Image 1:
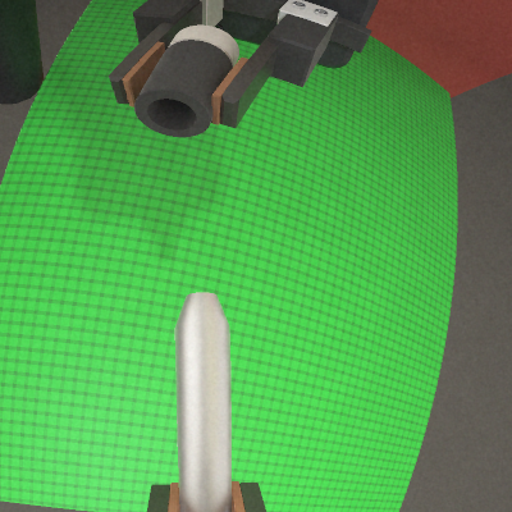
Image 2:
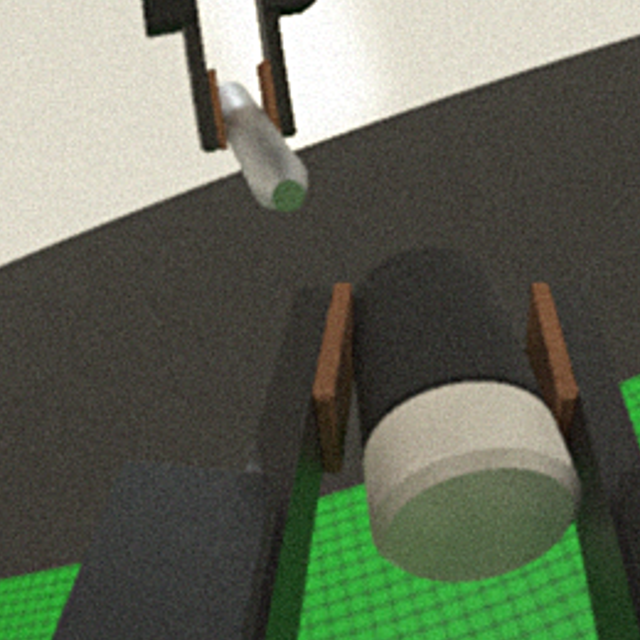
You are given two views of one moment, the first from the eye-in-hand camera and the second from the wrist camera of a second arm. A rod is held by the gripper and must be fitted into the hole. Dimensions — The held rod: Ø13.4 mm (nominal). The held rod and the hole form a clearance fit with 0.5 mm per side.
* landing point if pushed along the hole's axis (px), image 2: (276, 346)
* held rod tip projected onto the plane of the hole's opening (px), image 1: (249, 137)
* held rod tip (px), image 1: (201, 296)
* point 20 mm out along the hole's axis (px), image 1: (150, 163)
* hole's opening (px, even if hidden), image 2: (425, 312)
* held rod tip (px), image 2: (288, 195)
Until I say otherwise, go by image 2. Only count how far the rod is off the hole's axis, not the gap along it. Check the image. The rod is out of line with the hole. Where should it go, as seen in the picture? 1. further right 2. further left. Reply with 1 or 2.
1
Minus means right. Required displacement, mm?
-22.6 mm
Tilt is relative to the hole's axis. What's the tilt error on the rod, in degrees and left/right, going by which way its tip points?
16° right
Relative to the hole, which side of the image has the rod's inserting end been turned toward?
Right
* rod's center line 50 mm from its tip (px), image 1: (205, 496)
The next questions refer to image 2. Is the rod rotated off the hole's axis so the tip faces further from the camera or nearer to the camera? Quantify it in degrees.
0 degrees
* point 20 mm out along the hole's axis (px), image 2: (408, 246)
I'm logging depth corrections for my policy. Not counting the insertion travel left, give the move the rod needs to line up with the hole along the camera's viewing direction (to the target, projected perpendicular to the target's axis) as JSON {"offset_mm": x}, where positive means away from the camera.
{"offset_mm": -4.2}
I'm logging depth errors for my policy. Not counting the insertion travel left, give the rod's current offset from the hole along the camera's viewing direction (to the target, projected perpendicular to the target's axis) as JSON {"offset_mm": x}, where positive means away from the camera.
{"offset_mm": 4.2}
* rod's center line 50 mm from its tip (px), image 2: (248, 129)
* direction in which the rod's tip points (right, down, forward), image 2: [0.41, 0.40, -0.82]
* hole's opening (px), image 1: (171, 115)
